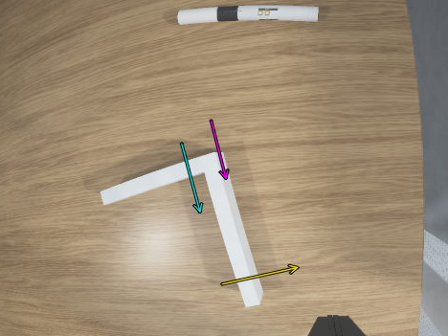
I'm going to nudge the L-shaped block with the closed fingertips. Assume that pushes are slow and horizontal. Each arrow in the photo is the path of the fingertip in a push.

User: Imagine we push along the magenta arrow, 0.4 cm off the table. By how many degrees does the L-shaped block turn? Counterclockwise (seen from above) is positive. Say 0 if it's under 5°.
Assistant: -16

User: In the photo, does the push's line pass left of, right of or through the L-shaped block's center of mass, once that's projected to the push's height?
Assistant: Right of it

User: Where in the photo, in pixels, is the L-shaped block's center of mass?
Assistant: (196, 207)

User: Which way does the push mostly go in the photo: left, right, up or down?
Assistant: down

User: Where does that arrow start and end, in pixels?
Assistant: From (211, 120) to (225, 178)
